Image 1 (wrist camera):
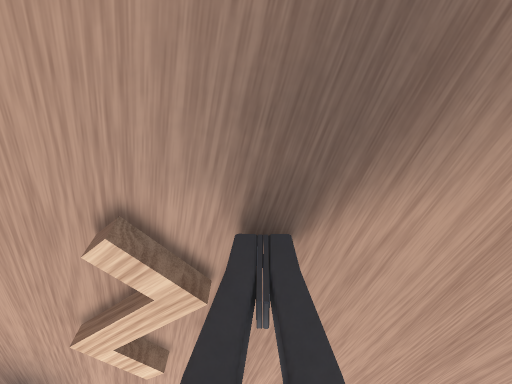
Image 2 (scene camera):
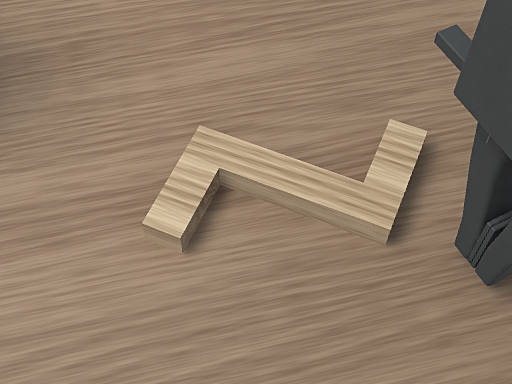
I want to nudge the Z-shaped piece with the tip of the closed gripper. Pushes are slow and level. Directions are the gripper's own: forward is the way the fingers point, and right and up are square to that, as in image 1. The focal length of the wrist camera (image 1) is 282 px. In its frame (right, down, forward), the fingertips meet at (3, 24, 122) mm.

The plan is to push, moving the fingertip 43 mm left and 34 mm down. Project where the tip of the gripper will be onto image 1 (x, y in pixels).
(178, 292)

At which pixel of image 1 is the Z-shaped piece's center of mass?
(136, 315)

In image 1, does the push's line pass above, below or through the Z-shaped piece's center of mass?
Through it

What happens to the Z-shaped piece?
It slides along with almost no turn.
